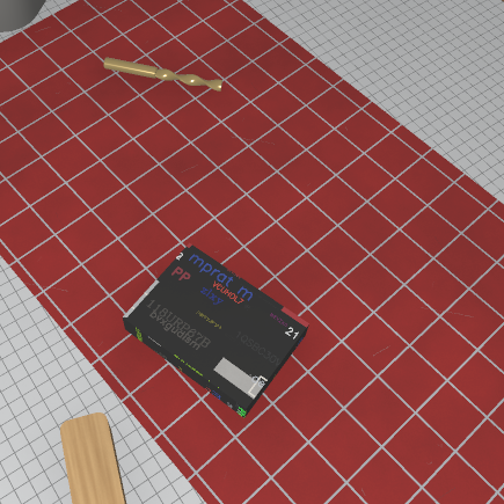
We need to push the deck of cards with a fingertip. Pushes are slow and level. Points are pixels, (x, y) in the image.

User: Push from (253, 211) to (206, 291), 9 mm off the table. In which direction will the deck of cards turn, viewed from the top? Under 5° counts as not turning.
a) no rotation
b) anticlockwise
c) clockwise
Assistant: b
